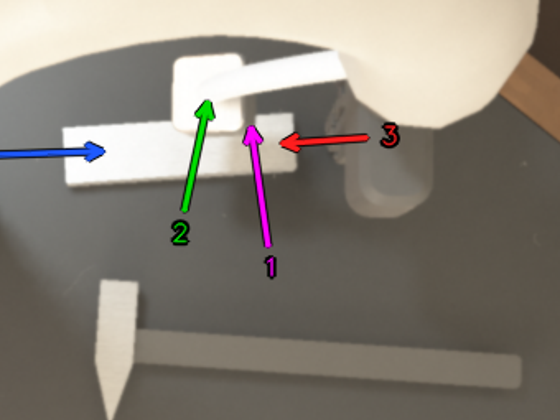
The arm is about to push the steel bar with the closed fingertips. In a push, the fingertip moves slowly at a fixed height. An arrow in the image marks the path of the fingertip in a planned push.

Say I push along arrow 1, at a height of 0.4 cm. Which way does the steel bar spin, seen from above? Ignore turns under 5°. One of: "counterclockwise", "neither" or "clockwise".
counterclockwise
